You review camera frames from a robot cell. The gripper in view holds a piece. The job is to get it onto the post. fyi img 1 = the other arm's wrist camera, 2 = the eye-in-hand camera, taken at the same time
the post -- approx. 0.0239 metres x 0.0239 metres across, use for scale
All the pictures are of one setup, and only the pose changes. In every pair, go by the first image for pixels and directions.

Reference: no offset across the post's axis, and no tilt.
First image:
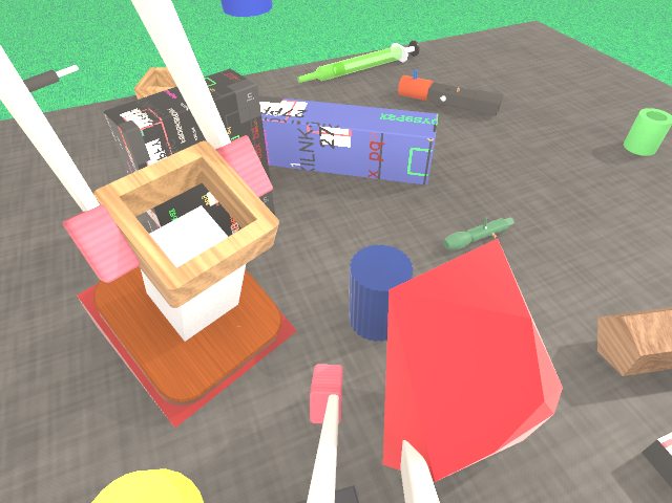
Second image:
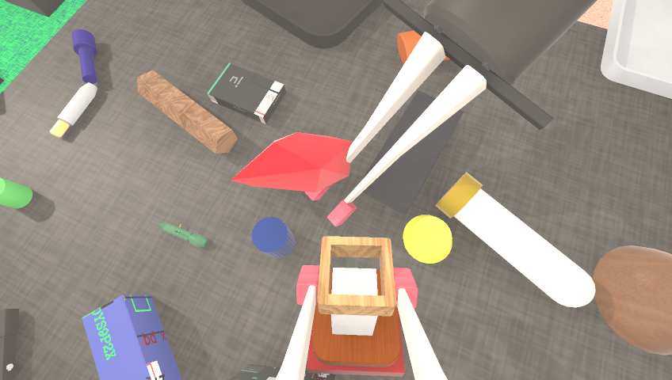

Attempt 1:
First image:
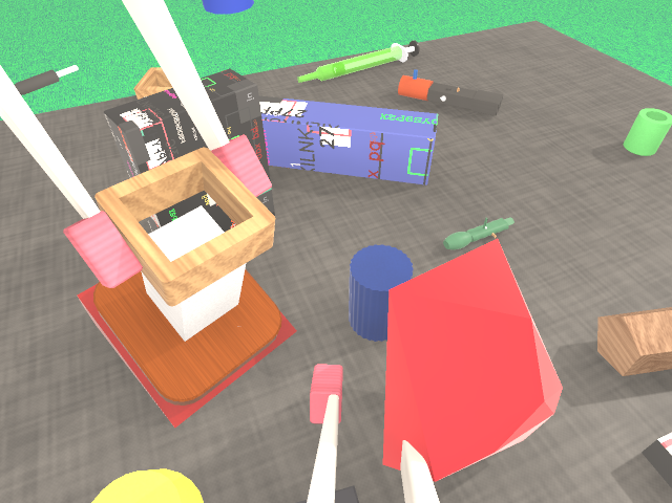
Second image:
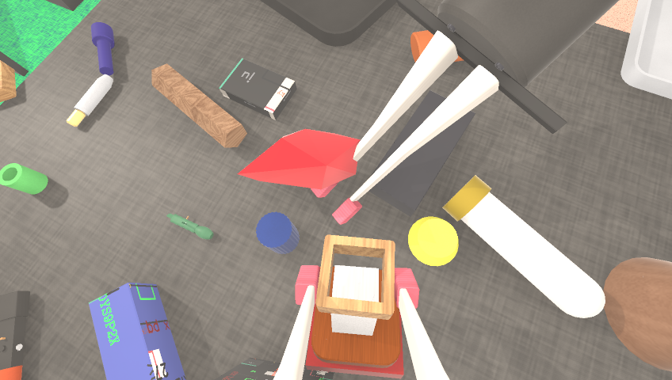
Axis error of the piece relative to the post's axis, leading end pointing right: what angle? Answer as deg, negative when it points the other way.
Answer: 4
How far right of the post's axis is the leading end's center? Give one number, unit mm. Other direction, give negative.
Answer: 0
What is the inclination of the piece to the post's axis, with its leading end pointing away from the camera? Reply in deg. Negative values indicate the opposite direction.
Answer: -7
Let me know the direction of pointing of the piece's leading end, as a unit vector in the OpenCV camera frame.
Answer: [-0.16, 0.57, 0.81]

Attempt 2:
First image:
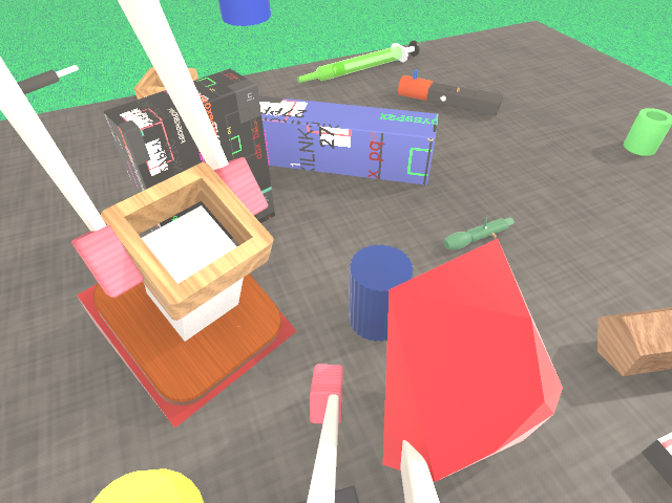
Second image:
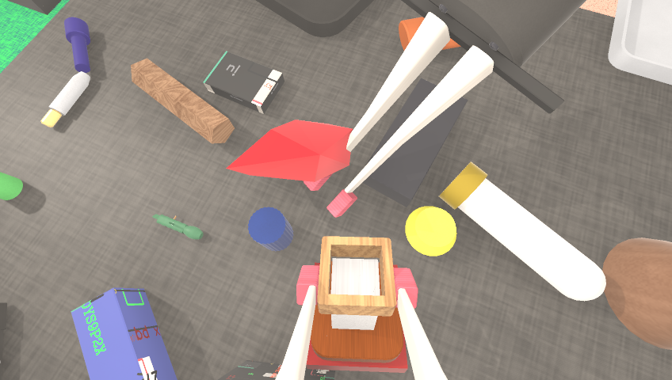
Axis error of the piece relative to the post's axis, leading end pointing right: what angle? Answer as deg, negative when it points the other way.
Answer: 0
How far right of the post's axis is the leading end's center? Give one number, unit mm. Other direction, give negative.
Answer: 0
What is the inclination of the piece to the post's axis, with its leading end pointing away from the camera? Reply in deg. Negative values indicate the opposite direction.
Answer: 0
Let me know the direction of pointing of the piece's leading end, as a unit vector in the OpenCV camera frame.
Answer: [-0.25, 0.47, 0.85]

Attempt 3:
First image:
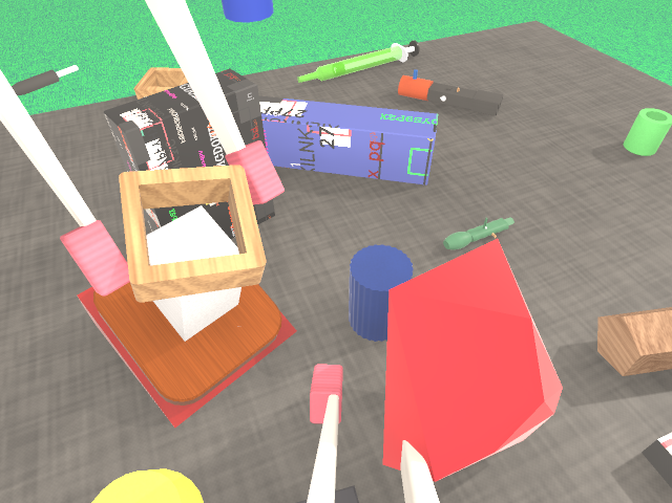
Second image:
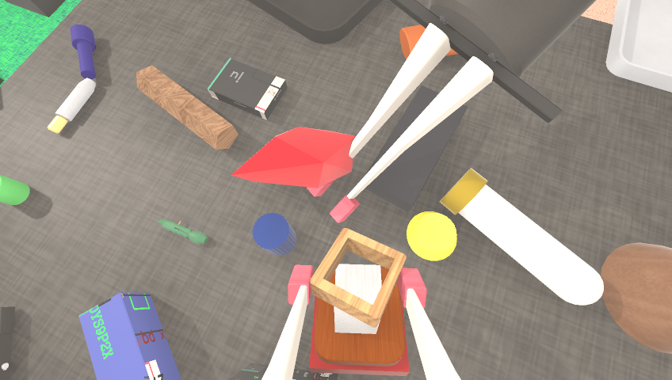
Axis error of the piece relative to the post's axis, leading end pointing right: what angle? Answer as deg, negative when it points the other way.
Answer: 0
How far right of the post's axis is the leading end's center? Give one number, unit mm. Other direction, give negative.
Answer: 0
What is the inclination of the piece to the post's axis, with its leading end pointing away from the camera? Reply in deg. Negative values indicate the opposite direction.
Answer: 0
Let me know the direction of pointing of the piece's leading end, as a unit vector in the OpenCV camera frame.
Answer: [-0.26, 0.46, 0.85]
